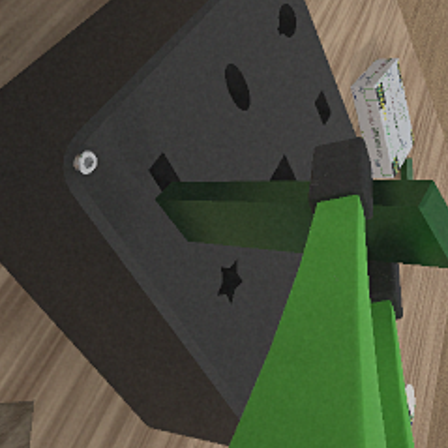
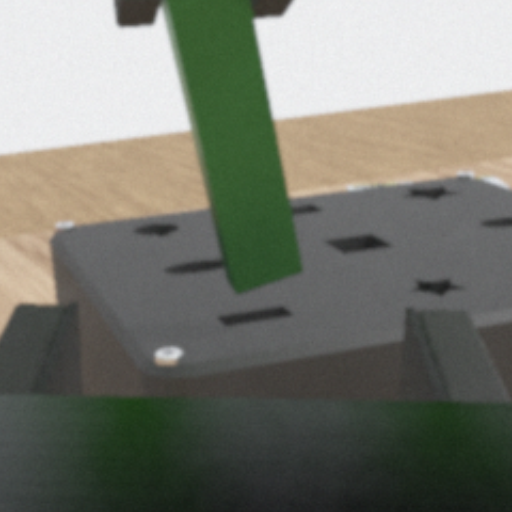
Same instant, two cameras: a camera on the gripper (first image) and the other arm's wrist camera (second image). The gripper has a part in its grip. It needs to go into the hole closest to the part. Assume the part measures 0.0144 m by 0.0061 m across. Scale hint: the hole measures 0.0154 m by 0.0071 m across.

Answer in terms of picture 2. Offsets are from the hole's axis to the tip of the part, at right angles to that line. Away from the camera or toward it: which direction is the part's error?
Toward the camera.

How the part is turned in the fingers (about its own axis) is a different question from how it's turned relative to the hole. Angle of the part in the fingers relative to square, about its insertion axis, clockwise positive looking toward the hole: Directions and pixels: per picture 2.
-7°

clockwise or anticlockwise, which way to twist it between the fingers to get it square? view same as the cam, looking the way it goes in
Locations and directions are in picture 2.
clockwise

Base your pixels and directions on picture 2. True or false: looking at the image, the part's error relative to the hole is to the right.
True

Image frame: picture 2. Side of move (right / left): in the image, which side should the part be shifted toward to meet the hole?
Left

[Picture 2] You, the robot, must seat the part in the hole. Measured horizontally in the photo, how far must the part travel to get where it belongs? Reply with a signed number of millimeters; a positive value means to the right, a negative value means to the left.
-3 mm

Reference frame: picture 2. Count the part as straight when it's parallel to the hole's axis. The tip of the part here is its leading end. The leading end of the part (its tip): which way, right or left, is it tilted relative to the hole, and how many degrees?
Right, 8°

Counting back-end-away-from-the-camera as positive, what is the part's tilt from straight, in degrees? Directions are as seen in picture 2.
-14 degrees
